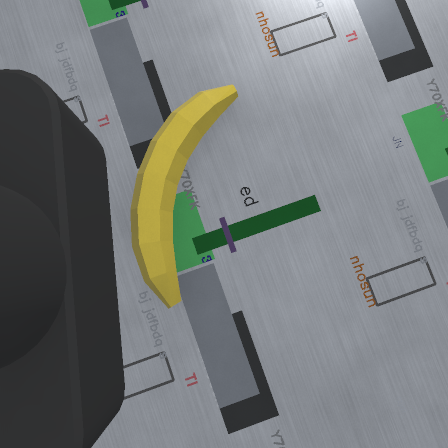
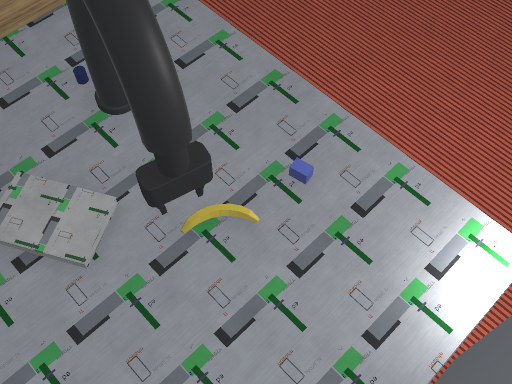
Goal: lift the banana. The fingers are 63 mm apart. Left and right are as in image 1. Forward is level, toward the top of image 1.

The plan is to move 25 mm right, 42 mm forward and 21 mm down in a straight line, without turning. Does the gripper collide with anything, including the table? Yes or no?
Yes
